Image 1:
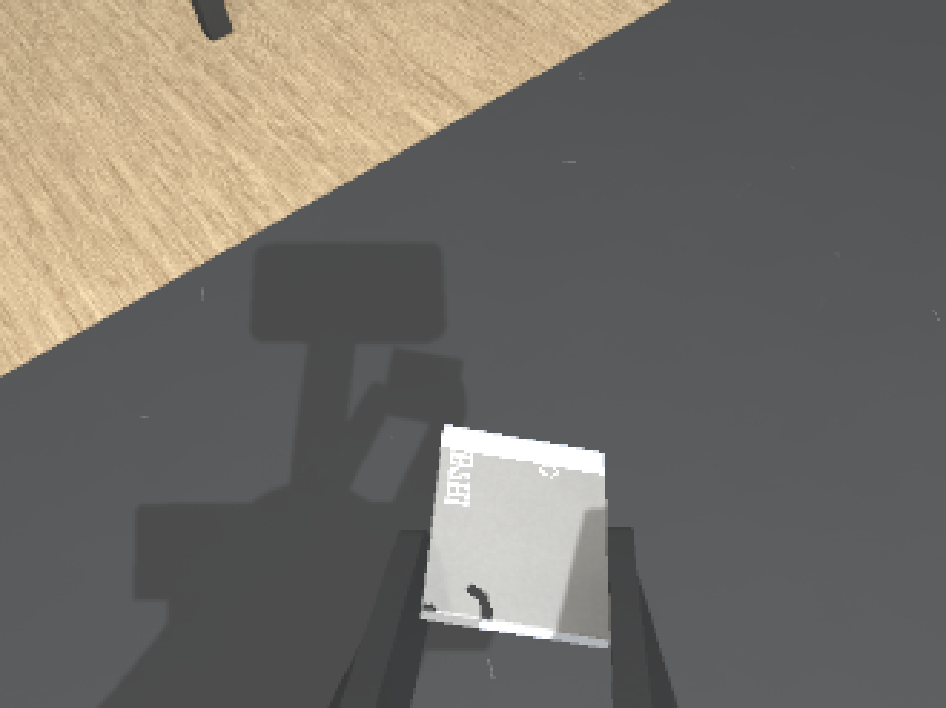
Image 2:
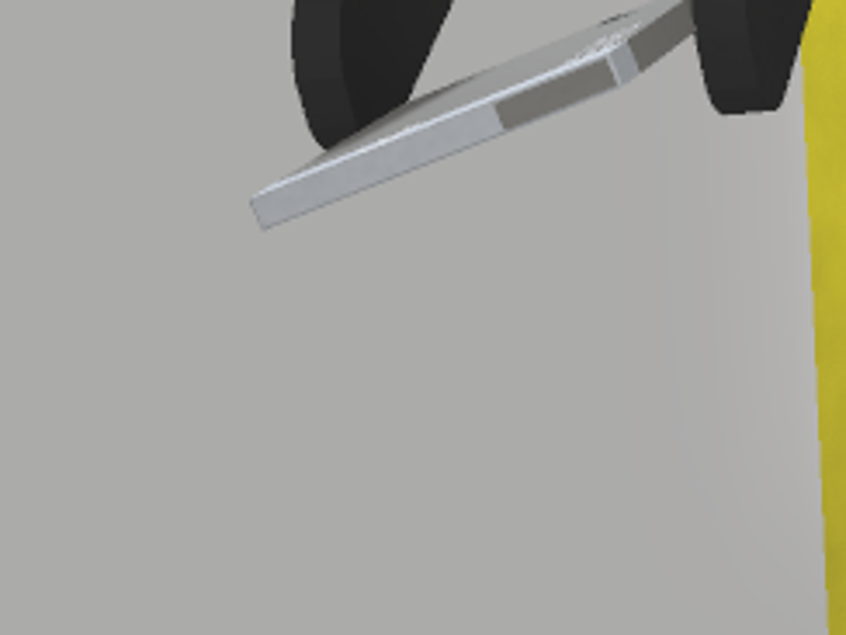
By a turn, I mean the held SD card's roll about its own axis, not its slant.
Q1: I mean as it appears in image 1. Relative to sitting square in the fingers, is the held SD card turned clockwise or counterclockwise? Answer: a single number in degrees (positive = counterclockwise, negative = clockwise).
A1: -15.9
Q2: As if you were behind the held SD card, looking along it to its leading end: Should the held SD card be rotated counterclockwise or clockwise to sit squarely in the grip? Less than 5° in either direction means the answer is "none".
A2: counterclockwise
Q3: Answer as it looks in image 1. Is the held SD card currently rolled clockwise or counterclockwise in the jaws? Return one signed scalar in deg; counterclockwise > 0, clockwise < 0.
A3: -15.9
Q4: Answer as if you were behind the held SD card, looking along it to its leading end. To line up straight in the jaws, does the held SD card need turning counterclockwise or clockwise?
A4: counterclockwise
